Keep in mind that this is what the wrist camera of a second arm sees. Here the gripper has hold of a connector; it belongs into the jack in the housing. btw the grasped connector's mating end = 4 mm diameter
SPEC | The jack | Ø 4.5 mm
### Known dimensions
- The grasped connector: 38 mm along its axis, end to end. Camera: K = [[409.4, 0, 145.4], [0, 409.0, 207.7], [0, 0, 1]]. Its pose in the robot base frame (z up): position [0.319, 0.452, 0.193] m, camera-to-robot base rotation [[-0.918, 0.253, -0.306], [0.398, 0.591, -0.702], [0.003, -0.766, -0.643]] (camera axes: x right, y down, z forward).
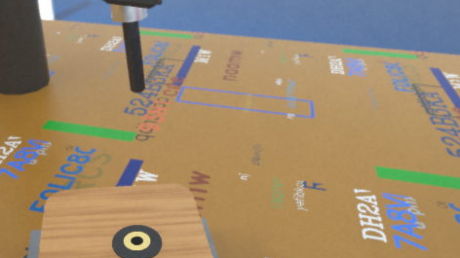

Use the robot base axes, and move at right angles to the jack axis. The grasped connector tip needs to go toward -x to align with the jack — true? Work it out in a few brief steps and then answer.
Move to the right ≈ -0.9 mm, along [-0.93, 0.38, 0.00]
Move away from the viewer ≈ -0.5 mm, along [-0.38, -0.93, 0.00]
x: -0.9 × -0.93 + -0.5 × -0.38 = 1.0 mm
So: No
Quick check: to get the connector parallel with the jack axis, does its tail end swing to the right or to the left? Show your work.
Lower end at (138, 90)
10 mm back along its center line: (133, 52)
If it were straight, that would be at (137, 52)
The difference has a component of 4.1 px to the left
At about 4.05 px/mm, that's 4.1 / 4.05 = 1.0 mm
Its tail end leans asin(1.0 / 10) = 6° that way, so its lower end points to the right
So: Right
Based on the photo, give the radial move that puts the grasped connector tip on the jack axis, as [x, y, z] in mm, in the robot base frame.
[1.0, 0.1, 0.0]
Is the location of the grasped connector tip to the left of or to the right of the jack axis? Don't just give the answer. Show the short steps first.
Lower end at (138, 90), jack at (137, 240)
Gap along the axis ≈ 54.6 mm
Pushed straight in, it lands at (139, 239)
Its miss has a component of 2.5 px to the right
Scale that way ≈ 2.88 px/mm
Offset = 2.5 / 2.88 = 0.9 mm
So: Right
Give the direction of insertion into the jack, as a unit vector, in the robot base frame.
[0.00, 0.00, -1.00]
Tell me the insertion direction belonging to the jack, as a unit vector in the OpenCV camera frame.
[0.00, 0.77, 0.64]
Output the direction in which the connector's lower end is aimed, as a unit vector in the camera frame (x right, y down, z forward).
[0.10, 0.78, 0.62]
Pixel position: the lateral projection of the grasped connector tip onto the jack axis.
(134, 91)
